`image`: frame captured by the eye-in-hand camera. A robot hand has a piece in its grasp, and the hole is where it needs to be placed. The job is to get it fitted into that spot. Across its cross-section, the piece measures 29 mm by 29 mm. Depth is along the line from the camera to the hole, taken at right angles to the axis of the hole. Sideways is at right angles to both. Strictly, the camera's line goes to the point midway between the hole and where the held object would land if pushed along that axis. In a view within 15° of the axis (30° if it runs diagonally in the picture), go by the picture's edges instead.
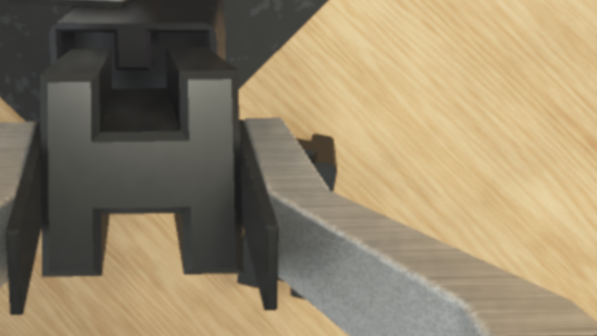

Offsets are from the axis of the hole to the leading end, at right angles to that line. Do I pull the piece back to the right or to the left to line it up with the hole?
left
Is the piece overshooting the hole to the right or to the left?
right
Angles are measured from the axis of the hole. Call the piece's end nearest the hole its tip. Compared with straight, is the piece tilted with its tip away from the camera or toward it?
It's tilted with its tip away from the camera.
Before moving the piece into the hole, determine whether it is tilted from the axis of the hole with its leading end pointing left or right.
Left
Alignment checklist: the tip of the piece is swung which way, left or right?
left
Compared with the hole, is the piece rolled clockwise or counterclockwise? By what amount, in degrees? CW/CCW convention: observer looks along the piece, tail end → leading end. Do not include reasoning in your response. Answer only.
0°
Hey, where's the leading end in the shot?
[139, 115]
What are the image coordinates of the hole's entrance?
[134, 104]
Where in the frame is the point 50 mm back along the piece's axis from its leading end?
[140, 166]
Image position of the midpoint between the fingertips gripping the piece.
[140, 153]
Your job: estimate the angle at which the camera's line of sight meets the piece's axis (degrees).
9°
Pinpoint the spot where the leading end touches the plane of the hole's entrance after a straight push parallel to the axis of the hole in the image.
[143, 105]
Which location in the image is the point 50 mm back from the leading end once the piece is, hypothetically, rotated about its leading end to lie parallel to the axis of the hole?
[93, 235]
